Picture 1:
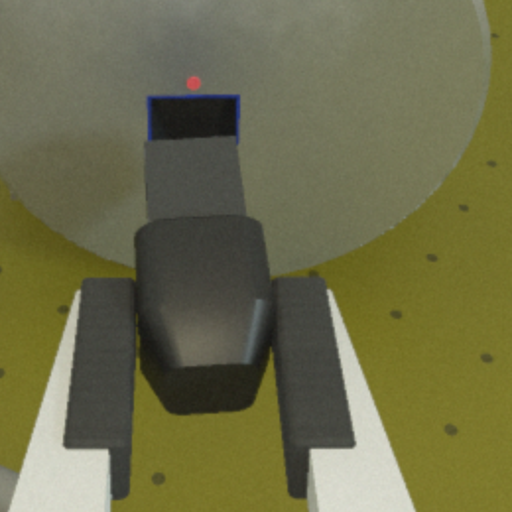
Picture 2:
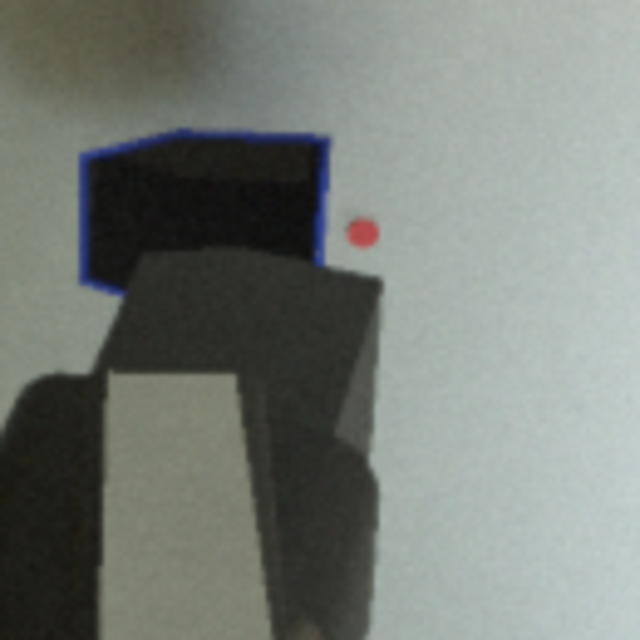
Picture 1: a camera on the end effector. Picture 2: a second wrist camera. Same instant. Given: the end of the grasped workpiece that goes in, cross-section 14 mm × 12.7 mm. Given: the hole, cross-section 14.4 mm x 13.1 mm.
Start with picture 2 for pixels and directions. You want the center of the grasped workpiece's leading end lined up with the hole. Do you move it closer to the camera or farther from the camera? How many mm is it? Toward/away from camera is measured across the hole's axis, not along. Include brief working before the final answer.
Picture 2: tip at (259, 335), hole at (202, 224)
Picture 1: tip at (189, 167), hole at (193, 135)
Let g be the gap along the axis, d the offset away from picture 2's camera, and s the offset to the right in picture 2
s ≈ 3.5 mm
In picture 2 it looks 6.2 mm out along the axis: 0.6 g + 0.8 d - 0.01 s = 6.2
In picture 1 it looks -0.8 mm across the axis (right is positive): 1.0 d + 0.01 s = -0.8
Solving: g = 11.5 mm, d = -0.8 mm
Answer: farther, 0.8 mm

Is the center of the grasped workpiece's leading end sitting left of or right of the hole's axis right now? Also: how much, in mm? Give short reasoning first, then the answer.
Tip at (259, 335), hole at (202, 224)
Gap along the axis ≈ 11.5 mm
Pushed straight in, it lands at (258, 213)
Its miss has a component of 56.4 px right
Scale that way ≈ 16.13 px/mm
Offset = 56.4 / 16.13 = 3.5 mm
Answer: right, 3.5 mm

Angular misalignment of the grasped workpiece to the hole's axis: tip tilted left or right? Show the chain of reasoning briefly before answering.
Tip at (259, 335)
10 mm back along its center line: (214, 457)
If it were straight, that would be at (260, 455)
The difference has a component of 46.3 px left
At about 18.45 px/mm, that's 46.3 / 18.45 = 2.5 mm
Its tail end leans asin(2.5 / 10) = 14° that way, so its tip points right
Answer: right
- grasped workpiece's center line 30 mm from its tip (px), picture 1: (209, 375)
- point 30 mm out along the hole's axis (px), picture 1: (200, 284)
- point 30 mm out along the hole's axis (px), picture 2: (193, 581)
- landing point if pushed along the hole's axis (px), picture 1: (187, 117)
